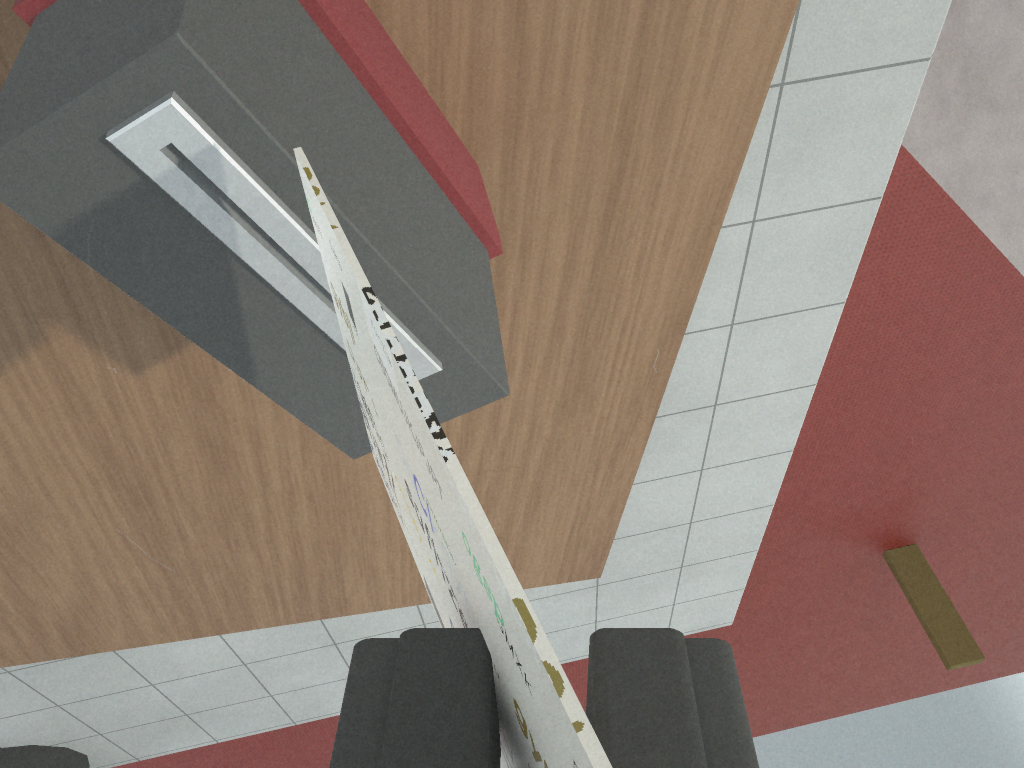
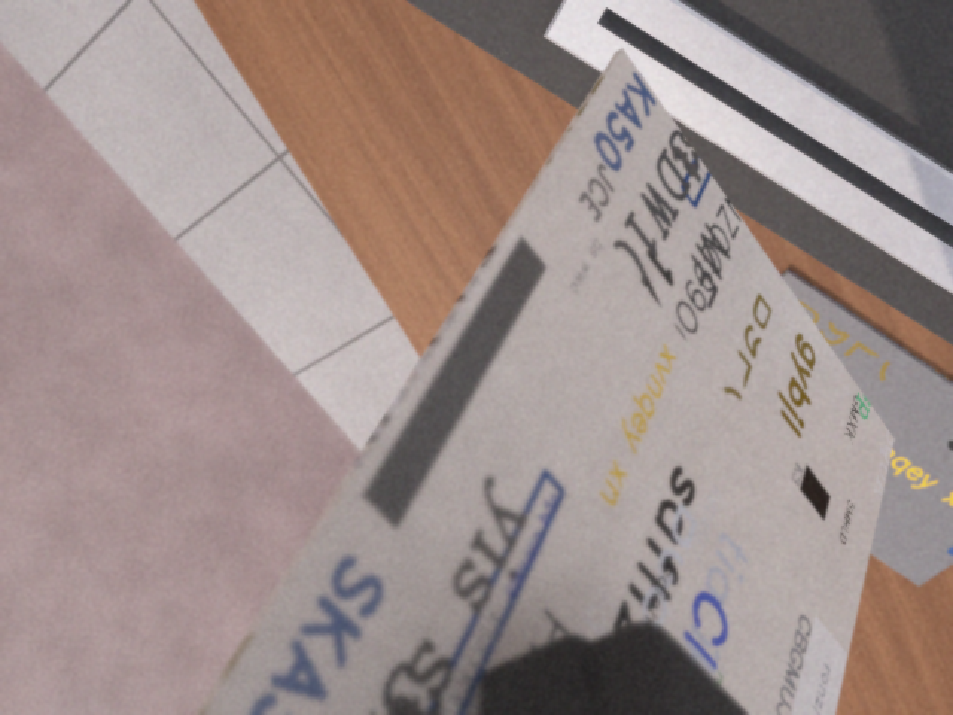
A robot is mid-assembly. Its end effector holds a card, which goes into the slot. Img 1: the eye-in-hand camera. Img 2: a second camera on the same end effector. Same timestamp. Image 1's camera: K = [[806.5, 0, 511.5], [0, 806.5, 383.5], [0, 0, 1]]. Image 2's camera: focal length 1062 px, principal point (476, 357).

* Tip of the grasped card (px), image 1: (343, 327)
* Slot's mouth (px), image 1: (303, 276)
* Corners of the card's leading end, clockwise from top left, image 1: (295, 158), (303, 157), (377, 449), (372, 451)
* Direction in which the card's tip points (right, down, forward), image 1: [-0.39, -0.62, 0.68]
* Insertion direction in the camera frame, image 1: [-0.12, -0.78, 0.61]
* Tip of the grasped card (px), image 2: (767, 261)
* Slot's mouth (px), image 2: (813, 149)
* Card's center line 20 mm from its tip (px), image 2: (717, 399)
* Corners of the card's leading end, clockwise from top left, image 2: (624, 62), (631, 58), (888, 429), (881, 430)
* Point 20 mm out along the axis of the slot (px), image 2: (810, 216)
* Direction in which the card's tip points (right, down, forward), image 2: [0.40, -0.68, 0.62]
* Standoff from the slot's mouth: 15.2 mm
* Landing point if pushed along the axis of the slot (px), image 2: (774, 207)
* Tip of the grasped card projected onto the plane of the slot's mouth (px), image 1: (343, 252)
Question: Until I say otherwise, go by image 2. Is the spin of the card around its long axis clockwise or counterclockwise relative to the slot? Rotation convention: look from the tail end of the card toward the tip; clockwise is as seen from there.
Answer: Clockwise
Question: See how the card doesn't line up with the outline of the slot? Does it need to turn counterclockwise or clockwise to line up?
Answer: counterclockwise
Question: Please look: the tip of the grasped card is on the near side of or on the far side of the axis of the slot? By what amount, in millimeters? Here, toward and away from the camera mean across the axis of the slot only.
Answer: 7.0 mm to the far side
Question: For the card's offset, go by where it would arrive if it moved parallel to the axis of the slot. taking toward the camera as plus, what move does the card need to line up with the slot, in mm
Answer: +7.0 mm
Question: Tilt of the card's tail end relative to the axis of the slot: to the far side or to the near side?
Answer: Far side
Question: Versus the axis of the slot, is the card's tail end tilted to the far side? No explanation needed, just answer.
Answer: Yes
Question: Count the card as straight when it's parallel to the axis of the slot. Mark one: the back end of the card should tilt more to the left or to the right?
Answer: right
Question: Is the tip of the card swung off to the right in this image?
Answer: Yes.
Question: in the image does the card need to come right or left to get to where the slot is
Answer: right
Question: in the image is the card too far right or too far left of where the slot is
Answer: too far left
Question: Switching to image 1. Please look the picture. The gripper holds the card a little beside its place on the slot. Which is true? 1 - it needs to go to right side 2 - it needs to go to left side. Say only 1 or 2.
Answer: 2
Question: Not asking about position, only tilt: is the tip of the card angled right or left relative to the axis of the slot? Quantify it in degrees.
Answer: 14 degrees left
